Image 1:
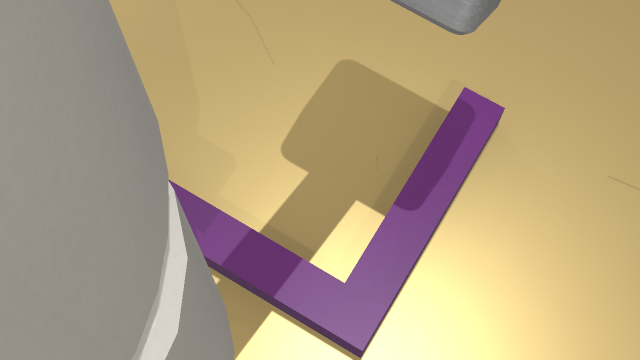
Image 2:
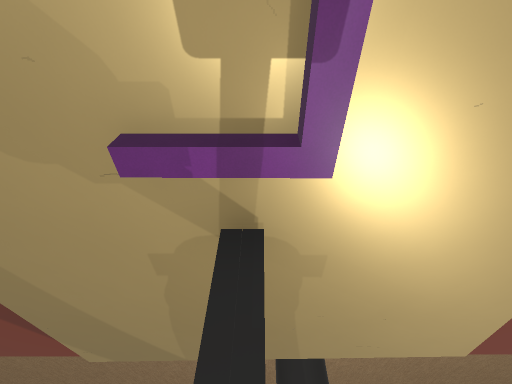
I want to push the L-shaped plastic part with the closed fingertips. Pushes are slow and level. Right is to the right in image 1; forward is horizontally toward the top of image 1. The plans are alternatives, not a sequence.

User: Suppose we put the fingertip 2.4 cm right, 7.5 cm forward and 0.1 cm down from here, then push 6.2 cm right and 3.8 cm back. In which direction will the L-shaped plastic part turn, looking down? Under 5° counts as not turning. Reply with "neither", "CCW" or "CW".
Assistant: neither

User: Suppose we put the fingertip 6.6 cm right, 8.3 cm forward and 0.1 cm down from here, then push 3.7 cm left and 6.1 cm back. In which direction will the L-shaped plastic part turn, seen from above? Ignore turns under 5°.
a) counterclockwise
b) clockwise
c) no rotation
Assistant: c

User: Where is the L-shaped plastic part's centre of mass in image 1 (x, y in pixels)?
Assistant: [329, 230]

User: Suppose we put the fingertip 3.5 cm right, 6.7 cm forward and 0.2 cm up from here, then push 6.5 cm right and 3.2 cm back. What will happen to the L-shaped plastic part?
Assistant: It slides along with almost no turn.

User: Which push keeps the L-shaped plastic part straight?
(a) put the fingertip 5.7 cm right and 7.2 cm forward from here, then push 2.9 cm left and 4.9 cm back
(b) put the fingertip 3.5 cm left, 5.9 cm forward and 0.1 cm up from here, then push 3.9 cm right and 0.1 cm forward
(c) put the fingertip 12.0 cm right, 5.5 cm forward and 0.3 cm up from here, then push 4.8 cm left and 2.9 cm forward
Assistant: (a)

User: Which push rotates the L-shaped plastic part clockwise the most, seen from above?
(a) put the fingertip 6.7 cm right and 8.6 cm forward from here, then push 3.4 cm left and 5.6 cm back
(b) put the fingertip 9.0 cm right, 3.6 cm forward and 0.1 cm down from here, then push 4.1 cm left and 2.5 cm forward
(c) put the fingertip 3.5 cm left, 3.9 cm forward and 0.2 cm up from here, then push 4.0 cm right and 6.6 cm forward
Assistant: (c)

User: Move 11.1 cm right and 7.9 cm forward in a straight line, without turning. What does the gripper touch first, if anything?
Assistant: The L-shaped plastic part

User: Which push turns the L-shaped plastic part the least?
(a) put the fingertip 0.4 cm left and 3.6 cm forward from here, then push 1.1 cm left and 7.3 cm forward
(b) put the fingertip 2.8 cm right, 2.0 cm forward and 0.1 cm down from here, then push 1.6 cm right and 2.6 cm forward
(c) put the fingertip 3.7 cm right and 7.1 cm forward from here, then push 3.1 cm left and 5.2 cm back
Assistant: (b)

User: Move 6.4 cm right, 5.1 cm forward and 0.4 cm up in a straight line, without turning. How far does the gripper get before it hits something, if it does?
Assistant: About 4.3 cm

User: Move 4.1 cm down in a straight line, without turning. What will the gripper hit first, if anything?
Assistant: The table
